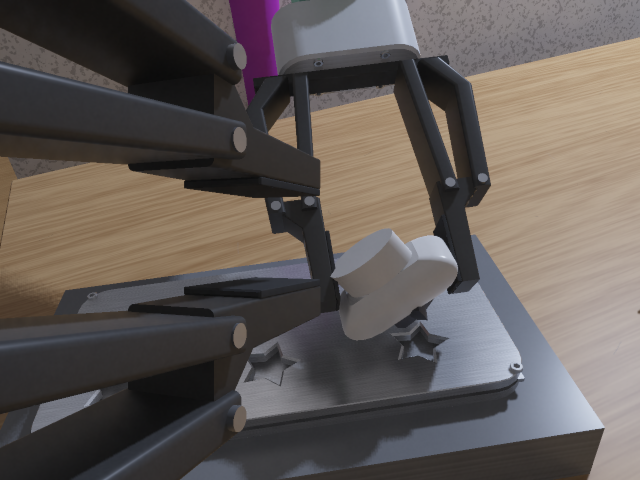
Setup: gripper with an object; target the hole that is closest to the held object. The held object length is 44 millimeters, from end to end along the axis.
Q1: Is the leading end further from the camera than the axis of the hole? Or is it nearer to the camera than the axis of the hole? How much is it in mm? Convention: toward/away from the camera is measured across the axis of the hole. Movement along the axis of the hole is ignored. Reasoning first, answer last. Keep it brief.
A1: Leading end at (416, 310), hole at (418, 342)
Gap along the axis ≈ 15.0 mm
Pushed straight in, it lands at (416, 334)
Its miss has a component of 8.4 px further from the camera
Scale that way ≈ 1.51 px/mm
Offset = 8.4 / 1.51 = 5.6 mm
Final answer: Further, 5.6 mm

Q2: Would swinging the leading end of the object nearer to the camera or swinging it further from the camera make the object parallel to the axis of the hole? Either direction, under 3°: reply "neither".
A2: Nearer

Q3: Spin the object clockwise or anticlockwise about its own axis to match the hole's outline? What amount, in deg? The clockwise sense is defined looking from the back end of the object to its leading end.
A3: 0°

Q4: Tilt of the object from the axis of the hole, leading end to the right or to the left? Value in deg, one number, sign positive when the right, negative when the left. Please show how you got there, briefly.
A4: Leading end at (416, 310)
30 mm back along its center line: (379, 272)
If it were straight, that would be at (417, 257)
The difference has a component of 37.8 px to the left
At about 2.34 px/mm, that's 37.8 / 2.34 = 16.2 mm
Its back end leans asin(16.2 / 30) = 33° that way, so its leading end points to the right
Final answer: 33

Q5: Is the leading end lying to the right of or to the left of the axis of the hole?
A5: Left

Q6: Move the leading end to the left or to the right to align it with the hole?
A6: Right
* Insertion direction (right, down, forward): [0.08, 0.83, 0.55]
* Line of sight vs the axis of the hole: 45°
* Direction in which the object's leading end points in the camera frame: [0.62, 0.61, 0.49]
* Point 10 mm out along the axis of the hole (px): (419, 326)
